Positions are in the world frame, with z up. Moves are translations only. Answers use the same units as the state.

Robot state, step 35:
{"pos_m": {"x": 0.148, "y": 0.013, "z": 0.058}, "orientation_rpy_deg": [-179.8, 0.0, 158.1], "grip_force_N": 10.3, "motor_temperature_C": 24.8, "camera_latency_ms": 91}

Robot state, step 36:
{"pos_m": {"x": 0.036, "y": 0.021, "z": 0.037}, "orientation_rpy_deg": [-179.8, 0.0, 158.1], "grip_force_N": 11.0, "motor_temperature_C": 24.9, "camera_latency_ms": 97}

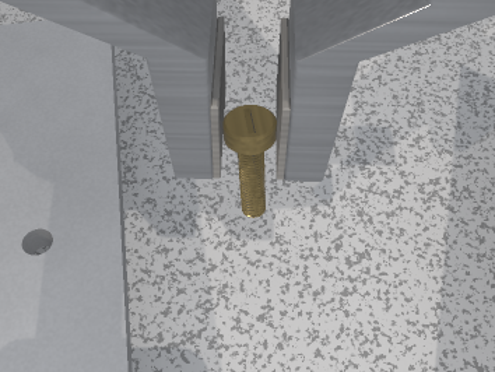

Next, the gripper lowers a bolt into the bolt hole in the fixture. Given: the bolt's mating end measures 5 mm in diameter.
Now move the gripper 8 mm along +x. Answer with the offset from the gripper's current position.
{"x": 0.008, "y": 0.000, "z": 0.000}

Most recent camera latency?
97 ms
